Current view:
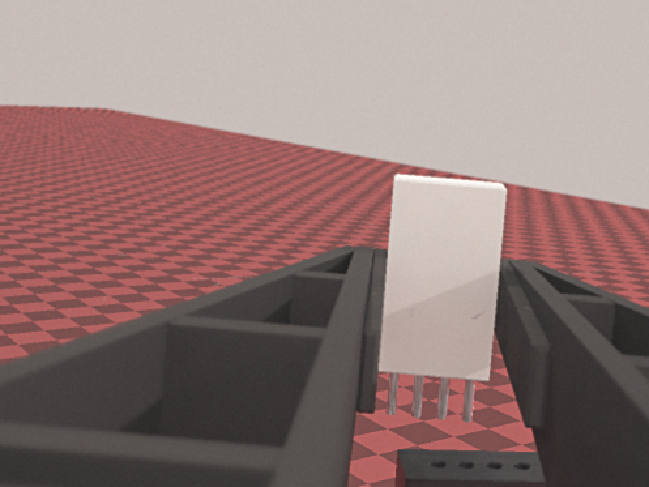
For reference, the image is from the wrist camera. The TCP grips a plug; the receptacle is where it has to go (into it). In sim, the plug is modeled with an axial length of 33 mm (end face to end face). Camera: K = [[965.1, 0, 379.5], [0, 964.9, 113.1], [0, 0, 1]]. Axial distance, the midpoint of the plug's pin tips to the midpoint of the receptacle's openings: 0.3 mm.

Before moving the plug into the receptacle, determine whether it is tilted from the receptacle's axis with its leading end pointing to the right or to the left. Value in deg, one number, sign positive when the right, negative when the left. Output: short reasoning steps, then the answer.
Leading end at (428, 416)
30 mm back along its center line: (447, 201)
If it were straight, that would be at (443, 200)
The difference has a component of 4.2 px to the right
At about 7.39 px/mm, that's 4.2 / 7.39 = 0.6 mm
Its upper end leans asin(0.6 / 30) = 1° that way, so its leading end points to the left
Answer: -1
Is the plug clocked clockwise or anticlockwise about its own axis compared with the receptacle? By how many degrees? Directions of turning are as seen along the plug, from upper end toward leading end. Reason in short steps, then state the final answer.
Across its leading end, its midline runs from (386, 413) to (471, 420)
Matched to the receptacle, that would run from (386, 415) to (470, 418)
So it's rolled about 8° clockwise
Answer: clockwise, 8 degrees
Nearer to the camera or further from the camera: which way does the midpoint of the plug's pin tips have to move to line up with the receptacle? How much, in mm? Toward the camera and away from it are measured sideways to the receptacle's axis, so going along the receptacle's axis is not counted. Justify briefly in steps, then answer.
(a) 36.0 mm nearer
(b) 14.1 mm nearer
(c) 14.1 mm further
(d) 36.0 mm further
Leading end at (428, 416), receptacle at (479, 465)
Gap along the axis ≈ 0.3 mm
Pushed straight in, it lands at (428, 418)
Its miss has a component of 40.6 px further from the camera
Scale that way ≈ 2.88 px/mm
Offset = 40.6 / 2.88 = 14.1 mm
Answer: b
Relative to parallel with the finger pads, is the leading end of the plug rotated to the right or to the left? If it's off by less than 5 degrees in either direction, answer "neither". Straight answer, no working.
neither
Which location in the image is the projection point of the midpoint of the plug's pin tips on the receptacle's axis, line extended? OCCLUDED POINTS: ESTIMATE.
(480, 462)
